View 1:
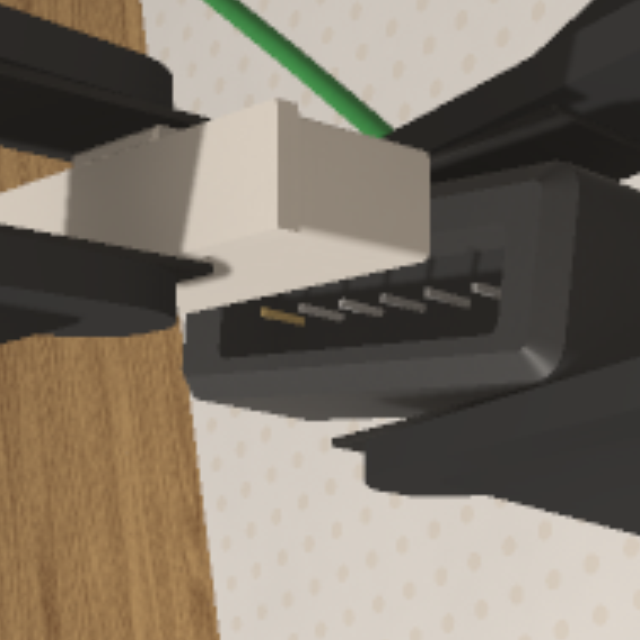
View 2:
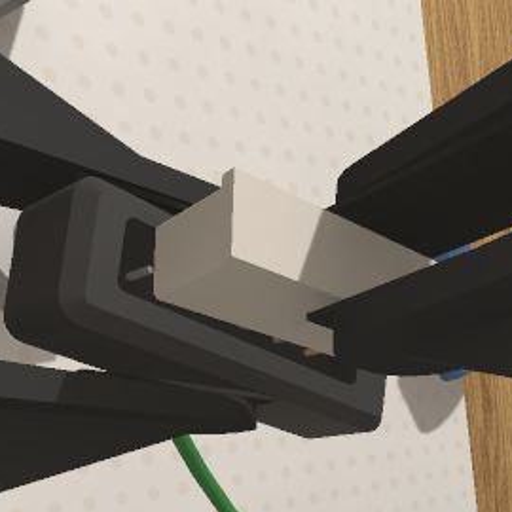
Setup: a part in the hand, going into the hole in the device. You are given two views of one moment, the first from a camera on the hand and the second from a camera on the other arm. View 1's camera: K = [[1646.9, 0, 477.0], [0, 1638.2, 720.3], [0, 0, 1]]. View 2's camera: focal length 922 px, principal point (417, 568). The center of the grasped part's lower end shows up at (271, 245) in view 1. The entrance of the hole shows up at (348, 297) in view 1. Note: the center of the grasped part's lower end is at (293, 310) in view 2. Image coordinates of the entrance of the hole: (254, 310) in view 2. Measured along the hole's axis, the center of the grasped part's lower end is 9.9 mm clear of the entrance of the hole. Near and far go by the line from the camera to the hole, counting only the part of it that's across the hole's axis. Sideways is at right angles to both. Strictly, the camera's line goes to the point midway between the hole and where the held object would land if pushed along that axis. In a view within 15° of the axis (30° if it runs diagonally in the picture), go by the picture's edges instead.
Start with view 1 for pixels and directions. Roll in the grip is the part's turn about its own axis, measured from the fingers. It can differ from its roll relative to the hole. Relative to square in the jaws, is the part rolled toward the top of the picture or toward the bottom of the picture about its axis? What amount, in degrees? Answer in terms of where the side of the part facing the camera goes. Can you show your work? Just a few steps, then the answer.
Across its leading end, its midline runs from (271, 195) to (272, 295)
Square in the fingers, that would run from (271, 195) to (272, 295)
So it's rolled about 0°
Final answer: 0°

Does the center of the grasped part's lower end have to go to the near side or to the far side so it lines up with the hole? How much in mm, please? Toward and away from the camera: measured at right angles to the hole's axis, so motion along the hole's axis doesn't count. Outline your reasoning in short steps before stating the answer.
View 1: leading end at (271, 245), hole at (348, 297)
View 2: leading end at (293, 310), hole at (254, 310)
Let g be the gap along the axis, d the offset away from view 1's camera, and s the offset downward in view 1
s ≈ -2.6 mm
In view 1 it looks 7.3 mm out along the axis: 0.79 g + 0.61 d + 0.01 s = 7.3
In view 2 it looks 1.2 mm across the axis (down is positive): 0.71 d - 0.7 s = 1.2
Solving: g = 9.9 mm, d = -0.9 mm
Final answer: Far side, 0.9 mm

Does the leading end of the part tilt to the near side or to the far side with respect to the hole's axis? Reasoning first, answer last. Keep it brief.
Leading end at (271, 245)
10 mm back along its center line: (175, 225)
If it were straight, that would be at (172, 218)
The difference has a component of 4.1 px to the near side
At about 6.64 px/mm, that's 4.1 / 6.64 = 0.6 mm
Its tail end leans asin(0.6 / 10) = 3° that way, so its leading end points to the far side
Final answer: Far side

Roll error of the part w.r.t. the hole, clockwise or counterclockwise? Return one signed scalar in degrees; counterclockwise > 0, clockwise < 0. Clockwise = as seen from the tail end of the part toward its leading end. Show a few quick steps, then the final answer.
Across its leading end, its midline runs from (271, 195) to (272, 295)
Matched to the hole, that would run from (273, 194) to (270, 296)
So it's rolled about 4° counterclockwise
Final answer: 4
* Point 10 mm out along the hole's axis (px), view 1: (258, 273)
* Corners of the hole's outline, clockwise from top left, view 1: (225, 266), (507, 221), (496, 334), (217, 358)
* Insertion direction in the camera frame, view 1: [0.72, 0.02, 0.70]
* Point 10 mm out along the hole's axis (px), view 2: (304, 297)
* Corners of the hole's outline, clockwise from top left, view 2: (127, 214), (362, 328), (355, 387), (116, 288)
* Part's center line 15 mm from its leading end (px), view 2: (376, 277)
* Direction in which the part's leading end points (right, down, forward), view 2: [-0.72, 0.06, 0.69]
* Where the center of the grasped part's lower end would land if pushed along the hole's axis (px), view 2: (243, 323)
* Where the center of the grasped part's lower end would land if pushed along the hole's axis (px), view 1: (360, 270)

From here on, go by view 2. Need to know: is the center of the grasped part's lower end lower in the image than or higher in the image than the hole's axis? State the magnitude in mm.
Lower, 1.2 mm

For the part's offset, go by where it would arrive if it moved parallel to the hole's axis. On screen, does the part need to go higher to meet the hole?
Yes
